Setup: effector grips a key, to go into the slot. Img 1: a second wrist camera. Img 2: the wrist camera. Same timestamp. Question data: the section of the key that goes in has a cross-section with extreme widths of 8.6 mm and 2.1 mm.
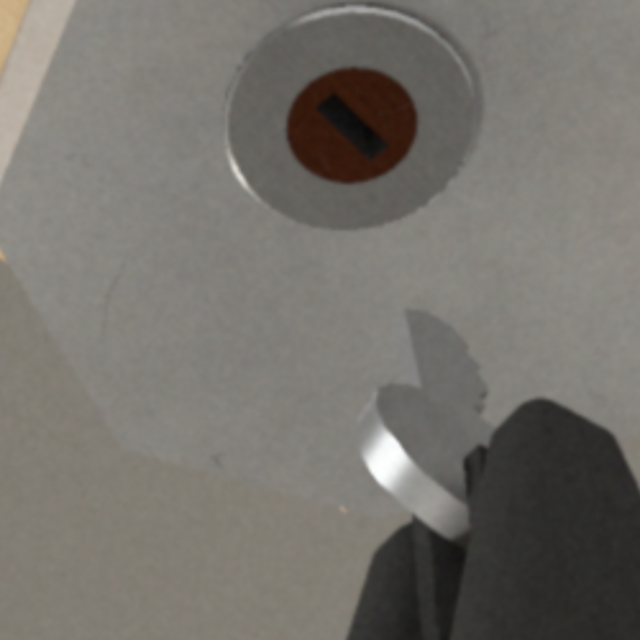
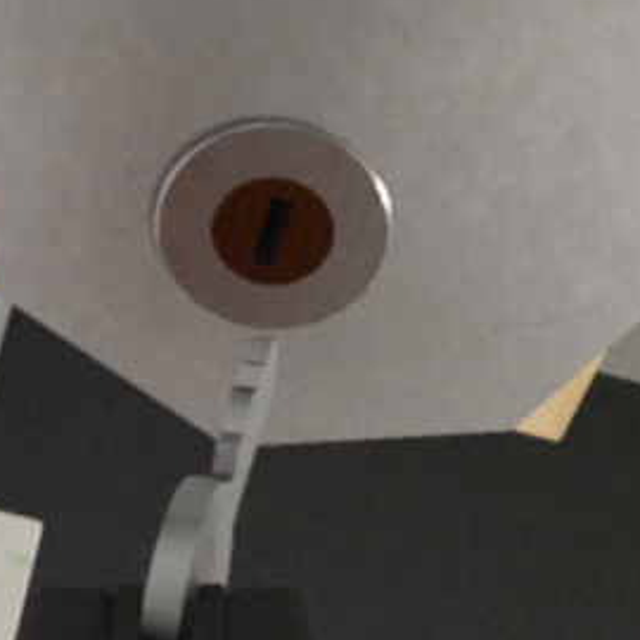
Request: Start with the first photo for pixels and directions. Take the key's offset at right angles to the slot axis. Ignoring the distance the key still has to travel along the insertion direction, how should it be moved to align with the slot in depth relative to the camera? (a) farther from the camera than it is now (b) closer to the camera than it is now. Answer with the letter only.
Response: b

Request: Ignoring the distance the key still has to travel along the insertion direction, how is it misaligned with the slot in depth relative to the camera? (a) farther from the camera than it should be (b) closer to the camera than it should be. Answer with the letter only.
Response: a

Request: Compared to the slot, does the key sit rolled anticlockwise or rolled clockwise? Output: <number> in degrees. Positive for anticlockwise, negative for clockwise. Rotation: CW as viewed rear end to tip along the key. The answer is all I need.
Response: +15

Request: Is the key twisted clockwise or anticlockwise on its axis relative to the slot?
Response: anticlockwise

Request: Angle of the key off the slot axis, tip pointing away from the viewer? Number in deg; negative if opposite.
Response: +16

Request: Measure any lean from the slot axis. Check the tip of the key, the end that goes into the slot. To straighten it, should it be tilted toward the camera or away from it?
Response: Toward the camera

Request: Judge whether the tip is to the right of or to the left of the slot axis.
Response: right
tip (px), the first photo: [432, 326]
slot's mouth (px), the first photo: [352, 127]
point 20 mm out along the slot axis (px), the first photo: [377, 232]
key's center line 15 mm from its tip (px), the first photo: [448, 391]
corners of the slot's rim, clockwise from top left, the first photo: [314, 107], [334, 91], [389, 145], [370, 161]
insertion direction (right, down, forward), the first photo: [-0.18, -0.71, 0.68]
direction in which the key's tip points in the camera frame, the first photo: [-0.13, -0.51, 0.85]
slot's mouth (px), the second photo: [272, 232]
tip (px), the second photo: [267, 346]
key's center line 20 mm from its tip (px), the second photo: [219, 496]
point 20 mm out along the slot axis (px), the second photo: [266, 323]
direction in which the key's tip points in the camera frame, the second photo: [0.25, -0.73, 0.64]
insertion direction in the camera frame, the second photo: [0.07, -0.60, 0.80]
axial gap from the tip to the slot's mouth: 32.0 mm
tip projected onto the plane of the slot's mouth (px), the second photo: [277, 195]
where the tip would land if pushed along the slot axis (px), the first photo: [386, 149]

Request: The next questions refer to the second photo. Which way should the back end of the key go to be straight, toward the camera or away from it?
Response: Toward the camera, by 12°.

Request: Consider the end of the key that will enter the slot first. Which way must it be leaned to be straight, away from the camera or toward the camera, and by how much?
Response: Away from the camera, 12°
